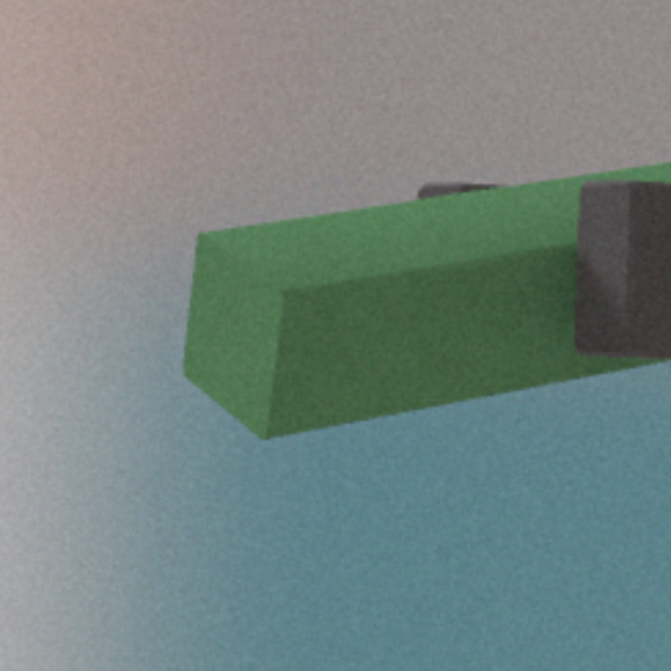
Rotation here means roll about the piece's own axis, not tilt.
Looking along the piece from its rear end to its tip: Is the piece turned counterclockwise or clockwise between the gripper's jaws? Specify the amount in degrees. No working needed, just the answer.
Counterclockwise, 23°
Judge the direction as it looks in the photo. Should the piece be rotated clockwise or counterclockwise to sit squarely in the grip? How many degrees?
Counterclockwise, 23°
